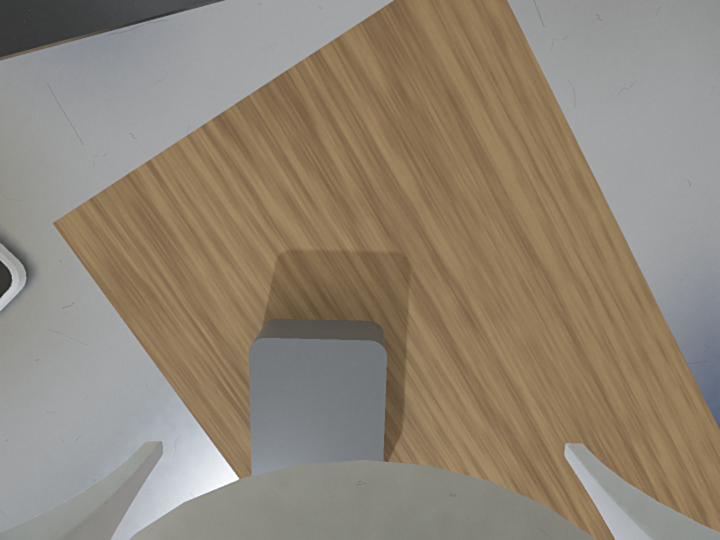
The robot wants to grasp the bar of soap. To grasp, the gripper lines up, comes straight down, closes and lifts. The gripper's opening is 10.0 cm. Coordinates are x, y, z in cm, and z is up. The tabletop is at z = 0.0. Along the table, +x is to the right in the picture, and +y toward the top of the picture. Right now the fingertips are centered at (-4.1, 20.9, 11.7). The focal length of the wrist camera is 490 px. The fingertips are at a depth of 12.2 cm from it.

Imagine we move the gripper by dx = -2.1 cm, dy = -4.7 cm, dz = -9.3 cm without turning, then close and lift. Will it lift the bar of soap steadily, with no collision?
Yes.
